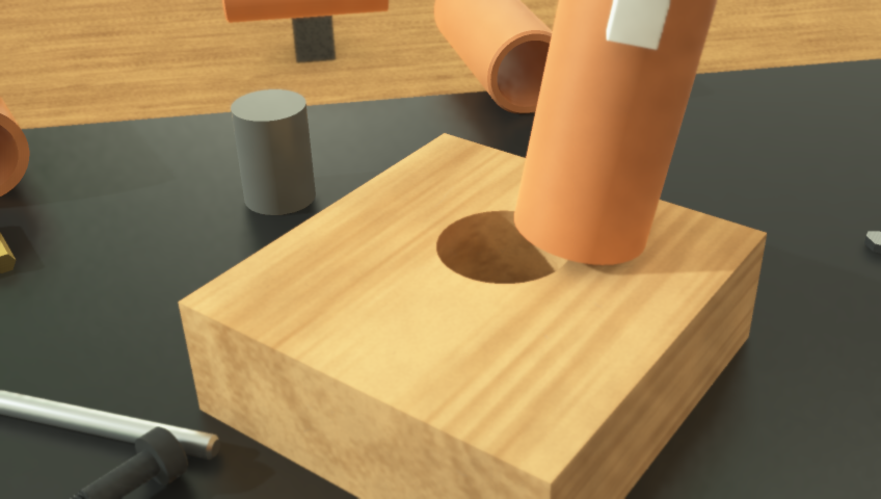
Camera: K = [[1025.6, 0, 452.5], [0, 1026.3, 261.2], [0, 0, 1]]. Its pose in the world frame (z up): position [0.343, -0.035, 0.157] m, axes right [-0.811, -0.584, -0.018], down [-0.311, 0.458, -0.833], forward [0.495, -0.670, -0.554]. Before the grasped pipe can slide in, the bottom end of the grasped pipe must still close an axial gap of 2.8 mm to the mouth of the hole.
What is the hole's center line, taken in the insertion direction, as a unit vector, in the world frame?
[0.00, 0.00, -1.00]

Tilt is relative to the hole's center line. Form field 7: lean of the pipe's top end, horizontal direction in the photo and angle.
Right, 9°

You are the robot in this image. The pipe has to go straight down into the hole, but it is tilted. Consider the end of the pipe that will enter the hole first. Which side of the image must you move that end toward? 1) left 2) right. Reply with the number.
2

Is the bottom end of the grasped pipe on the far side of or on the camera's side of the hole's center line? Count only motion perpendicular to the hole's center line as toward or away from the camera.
far side

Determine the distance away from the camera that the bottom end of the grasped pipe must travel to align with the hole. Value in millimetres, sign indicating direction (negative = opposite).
-3.9

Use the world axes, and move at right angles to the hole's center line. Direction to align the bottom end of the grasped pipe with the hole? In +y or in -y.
+y

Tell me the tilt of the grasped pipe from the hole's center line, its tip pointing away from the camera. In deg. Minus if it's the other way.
-3

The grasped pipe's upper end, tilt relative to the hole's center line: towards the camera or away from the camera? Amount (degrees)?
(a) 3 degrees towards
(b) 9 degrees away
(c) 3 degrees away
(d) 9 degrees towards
c

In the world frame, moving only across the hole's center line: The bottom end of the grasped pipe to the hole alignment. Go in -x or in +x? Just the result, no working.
+x

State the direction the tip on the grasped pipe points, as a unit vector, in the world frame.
[0.12, 0.12, -0.99]

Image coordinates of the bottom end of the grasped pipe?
(579, 228)

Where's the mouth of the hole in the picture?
(503, 245)

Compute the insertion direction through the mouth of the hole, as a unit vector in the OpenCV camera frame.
[0.02, 0.83, 0.55]

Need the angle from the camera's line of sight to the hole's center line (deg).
57 degrees

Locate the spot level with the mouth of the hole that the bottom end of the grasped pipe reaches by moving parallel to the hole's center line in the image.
(579, 238)
